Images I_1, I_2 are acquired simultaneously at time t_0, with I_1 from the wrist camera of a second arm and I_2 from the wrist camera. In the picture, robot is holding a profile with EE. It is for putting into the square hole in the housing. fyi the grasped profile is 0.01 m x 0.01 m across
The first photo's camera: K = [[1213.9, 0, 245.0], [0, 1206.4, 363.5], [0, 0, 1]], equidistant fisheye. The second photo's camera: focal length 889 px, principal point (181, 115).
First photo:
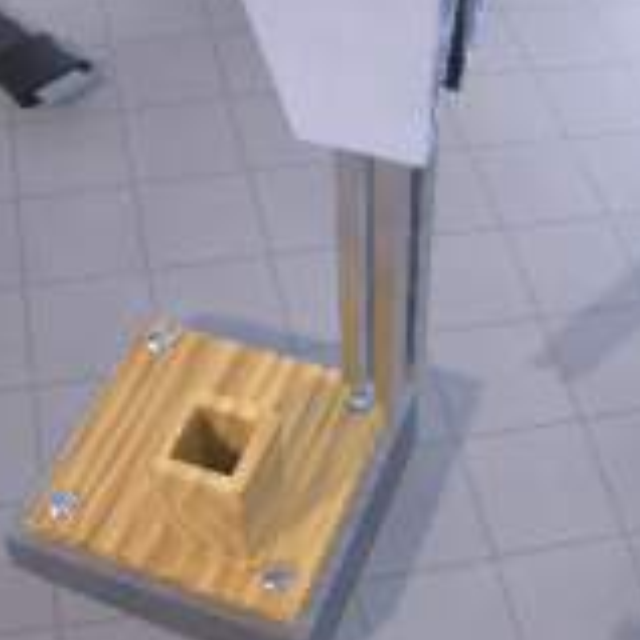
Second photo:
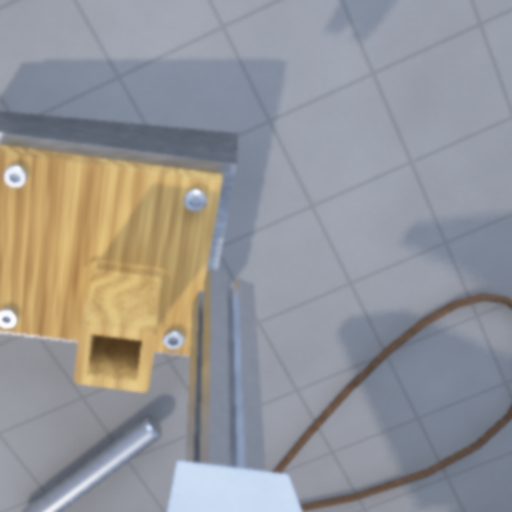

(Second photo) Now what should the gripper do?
Roll the profile 16° counterclockwise, as seen from its back end. Move the profile 22.4 mm left and 20.0 mm farther from the camera. Then push it straight in.
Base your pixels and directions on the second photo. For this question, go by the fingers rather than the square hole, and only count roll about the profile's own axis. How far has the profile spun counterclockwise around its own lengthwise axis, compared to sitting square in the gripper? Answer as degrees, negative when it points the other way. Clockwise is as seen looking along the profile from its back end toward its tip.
-16
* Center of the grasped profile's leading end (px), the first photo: (382, 376)
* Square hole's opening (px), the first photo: (213, 438)
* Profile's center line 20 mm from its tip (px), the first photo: (384, 296)
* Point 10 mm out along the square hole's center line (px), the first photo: (206, 401)
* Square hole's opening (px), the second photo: (114, 358)
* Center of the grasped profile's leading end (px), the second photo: (222, 293)
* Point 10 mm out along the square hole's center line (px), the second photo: (109, 389)
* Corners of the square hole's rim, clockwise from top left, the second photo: (91, 335), (142, 341), (136, 381), (87, 375)
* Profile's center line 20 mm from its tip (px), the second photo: (223, 355)
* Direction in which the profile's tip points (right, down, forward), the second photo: [0.04, -0.41, 0.91]
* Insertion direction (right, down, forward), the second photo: [0.04, -0.41, 0.91]
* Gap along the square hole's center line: 0.2 mm
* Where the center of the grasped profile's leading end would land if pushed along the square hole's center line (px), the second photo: (222, 293)
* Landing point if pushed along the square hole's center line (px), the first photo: (382, 377)
